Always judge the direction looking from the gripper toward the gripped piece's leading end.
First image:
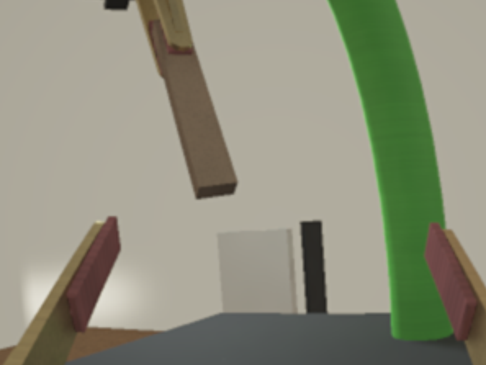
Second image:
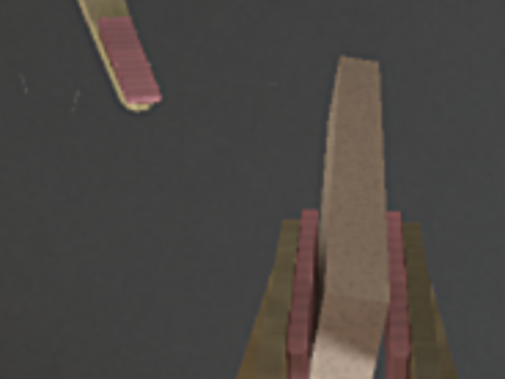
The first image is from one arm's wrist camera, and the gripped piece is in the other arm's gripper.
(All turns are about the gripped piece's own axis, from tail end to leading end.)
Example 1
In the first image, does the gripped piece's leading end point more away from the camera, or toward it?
toward
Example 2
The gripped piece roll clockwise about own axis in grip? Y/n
yes
